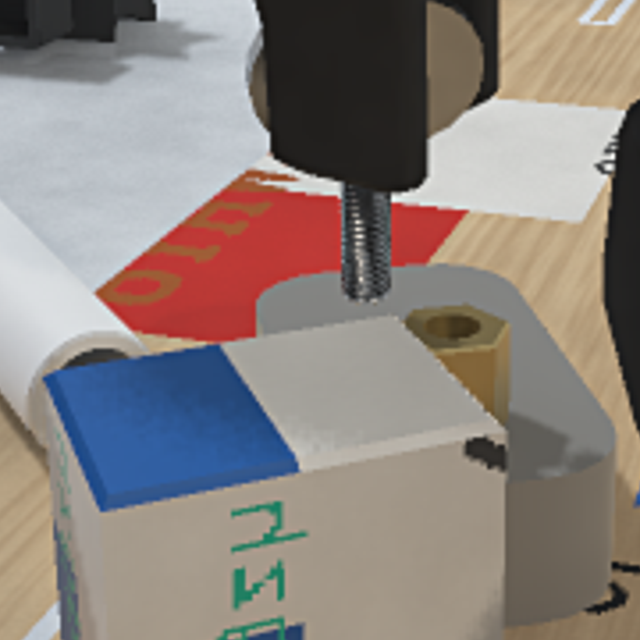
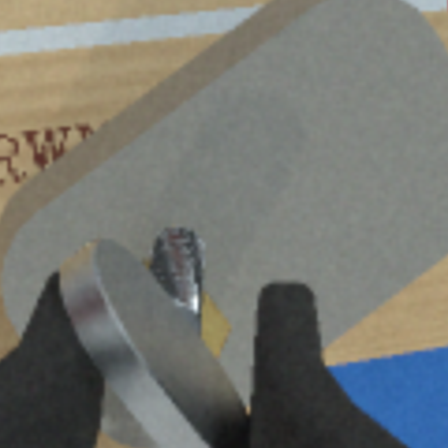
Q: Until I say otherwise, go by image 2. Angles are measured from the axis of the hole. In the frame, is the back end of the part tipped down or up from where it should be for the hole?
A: down

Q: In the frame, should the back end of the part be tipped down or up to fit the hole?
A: up

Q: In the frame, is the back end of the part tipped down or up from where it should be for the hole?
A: down

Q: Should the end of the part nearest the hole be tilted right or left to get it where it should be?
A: left

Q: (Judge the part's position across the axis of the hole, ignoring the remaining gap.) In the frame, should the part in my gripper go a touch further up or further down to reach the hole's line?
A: down

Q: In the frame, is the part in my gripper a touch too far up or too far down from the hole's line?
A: up

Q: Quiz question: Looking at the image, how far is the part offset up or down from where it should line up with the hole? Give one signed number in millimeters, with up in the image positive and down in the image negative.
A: +11.1 mm
